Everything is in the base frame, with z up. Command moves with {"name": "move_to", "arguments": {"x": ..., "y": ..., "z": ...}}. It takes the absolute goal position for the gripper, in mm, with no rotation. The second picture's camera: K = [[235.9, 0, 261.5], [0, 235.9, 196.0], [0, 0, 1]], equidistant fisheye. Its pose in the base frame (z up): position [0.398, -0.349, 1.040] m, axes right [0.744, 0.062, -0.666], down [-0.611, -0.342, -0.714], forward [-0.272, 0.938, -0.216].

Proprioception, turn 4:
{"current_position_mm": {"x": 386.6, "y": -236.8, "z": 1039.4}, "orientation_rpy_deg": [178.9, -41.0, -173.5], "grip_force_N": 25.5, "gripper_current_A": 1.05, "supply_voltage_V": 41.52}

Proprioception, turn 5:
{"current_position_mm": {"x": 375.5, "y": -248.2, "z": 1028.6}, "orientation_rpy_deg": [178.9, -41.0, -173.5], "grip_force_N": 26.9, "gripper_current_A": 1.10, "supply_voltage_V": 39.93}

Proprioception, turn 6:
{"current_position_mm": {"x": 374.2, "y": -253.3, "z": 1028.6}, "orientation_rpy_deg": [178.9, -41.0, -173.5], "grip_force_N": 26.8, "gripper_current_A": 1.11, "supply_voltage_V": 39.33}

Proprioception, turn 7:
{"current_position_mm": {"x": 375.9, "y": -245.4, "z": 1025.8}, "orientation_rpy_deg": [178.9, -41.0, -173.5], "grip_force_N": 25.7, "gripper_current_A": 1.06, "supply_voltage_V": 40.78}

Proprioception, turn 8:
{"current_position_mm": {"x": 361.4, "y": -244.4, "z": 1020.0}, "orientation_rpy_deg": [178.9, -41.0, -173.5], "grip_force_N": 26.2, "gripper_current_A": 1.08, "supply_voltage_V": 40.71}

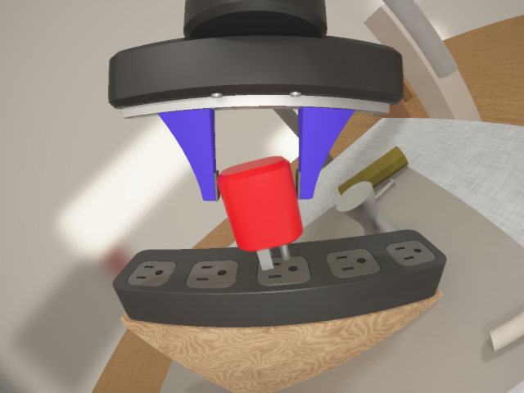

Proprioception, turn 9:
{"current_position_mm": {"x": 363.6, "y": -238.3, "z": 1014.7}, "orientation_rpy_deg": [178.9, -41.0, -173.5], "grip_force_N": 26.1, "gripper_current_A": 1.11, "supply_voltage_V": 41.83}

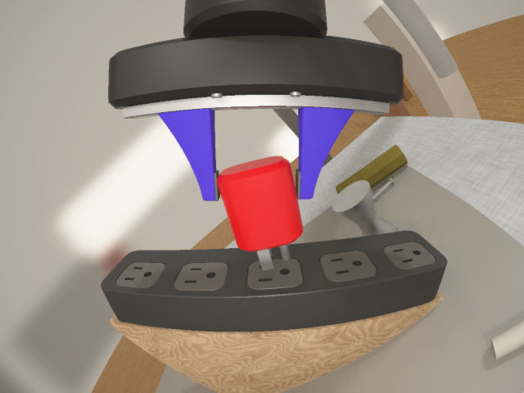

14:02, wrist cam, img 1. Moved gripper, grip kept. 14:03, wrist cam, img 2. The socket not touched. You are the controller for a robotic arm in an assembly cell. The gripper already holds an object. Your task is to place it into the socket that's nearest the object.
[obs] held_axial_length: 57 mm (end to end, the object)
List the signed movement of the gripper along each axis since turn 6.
{"x": -10.6, "y": 15.0, "z": -13.9}
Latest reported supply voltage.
41.83 V
